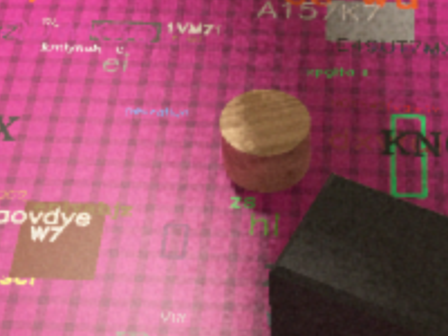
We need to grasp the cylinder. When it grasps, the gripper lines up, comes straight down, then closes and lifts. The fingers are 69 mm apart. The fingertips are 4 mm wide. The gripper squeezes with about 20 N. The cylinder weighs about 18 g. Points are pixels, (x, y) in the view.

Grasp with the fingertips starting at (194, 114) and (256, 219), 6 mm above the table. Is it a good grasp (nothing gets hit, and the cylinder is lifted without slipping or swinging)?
No.
